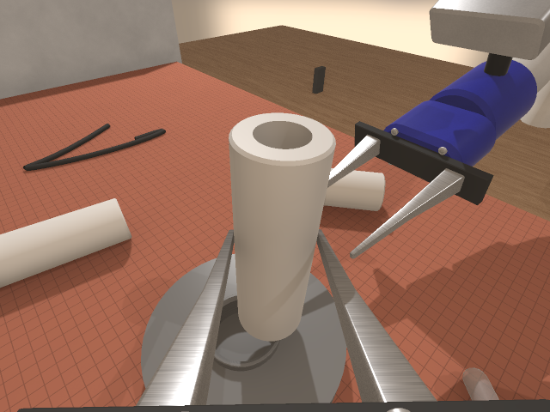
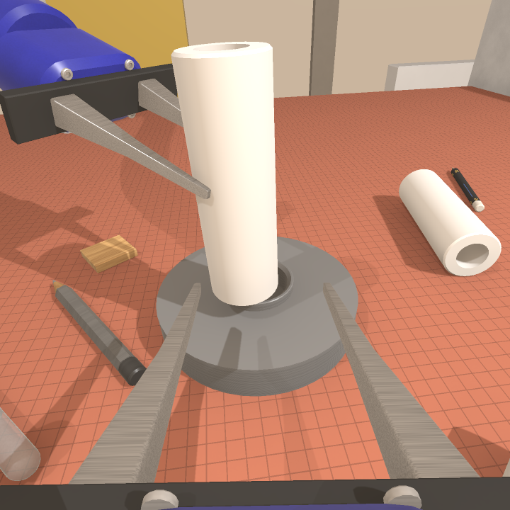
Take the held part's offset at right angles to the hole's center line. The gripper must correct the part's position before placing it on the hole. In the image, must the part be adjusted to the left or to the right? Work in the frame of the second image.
To the right
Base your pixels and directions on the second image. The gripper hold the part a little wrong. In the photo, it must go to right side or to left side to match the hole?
Right side
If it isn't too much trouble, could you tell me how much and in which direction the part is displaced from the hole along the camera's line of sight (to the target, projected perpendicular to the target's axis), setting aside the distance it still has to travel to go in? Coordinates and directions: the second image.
14.9 mm toward the camera
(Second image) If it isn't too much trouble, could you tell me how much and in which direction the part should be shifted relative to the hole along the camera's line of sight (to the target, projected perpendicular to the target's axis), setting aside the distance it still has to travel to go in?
14.9 mm away from the camera
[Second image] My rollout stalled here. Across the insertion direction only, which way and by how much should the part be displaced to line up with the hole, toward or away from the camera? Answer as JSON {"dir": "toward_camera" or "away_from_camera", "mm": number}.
{"dir": "away_from_camera", "mm": 14.9}
